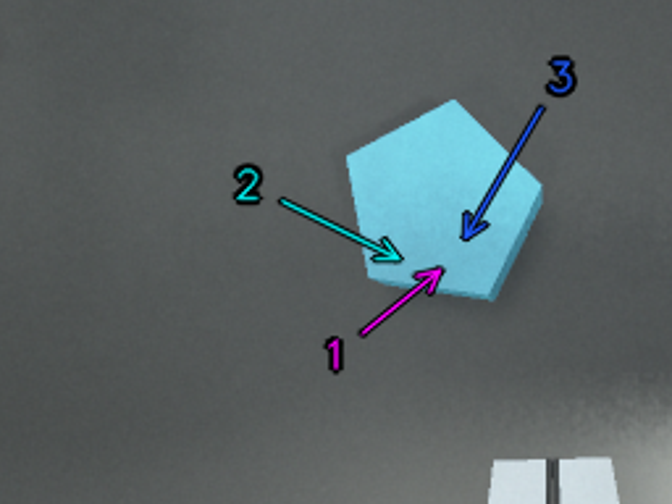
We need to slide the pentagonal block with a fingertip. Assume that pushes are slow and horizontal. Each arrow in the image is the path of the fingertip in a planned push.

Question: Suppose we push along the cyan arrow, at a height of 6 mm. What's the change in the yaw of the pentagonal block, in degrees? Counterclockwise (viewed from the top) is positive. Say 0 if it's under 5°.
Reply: 21
